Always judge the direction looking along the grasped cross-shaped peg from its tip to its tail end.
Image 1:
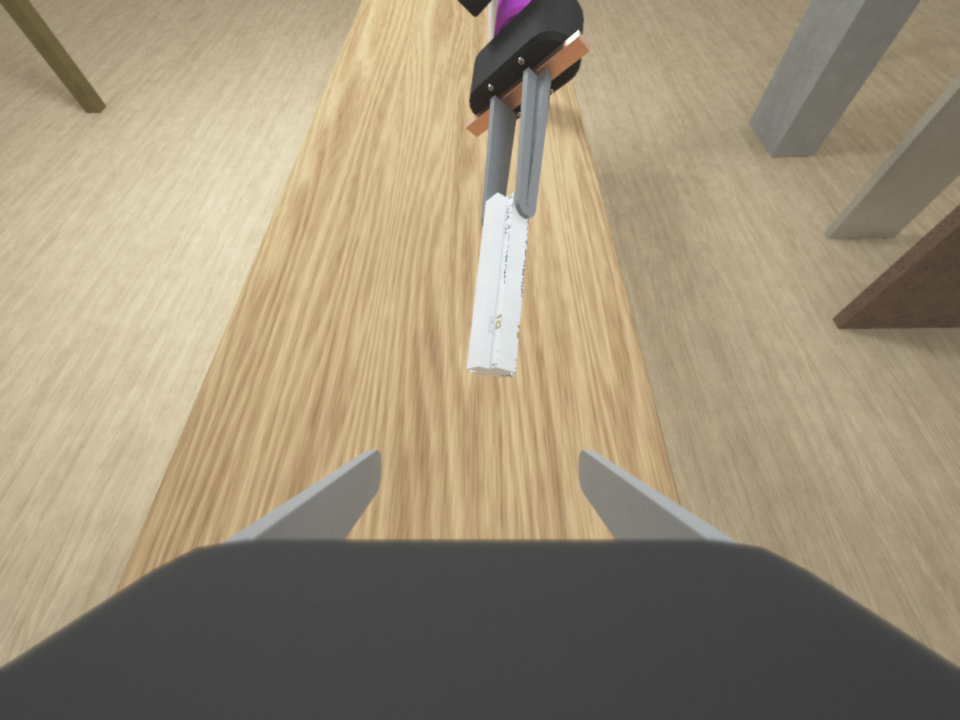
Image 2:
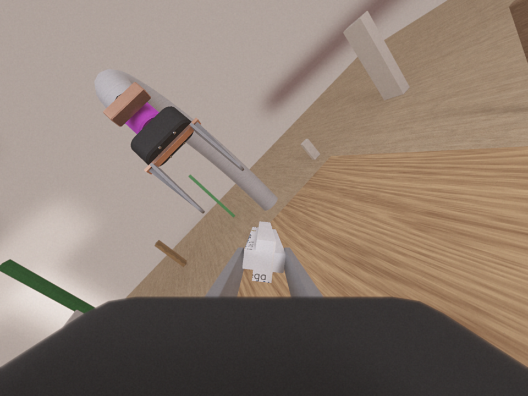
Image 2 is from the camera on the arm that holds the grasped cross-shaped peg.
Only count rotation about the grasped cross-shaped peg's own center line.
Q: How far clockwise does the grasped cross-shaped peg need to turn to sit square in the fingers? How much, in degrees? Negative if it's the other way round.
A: 6.7
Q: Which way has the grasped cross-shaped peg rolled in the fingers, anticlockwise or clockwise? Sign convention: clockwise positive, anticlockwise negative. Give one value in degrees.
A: -6.7
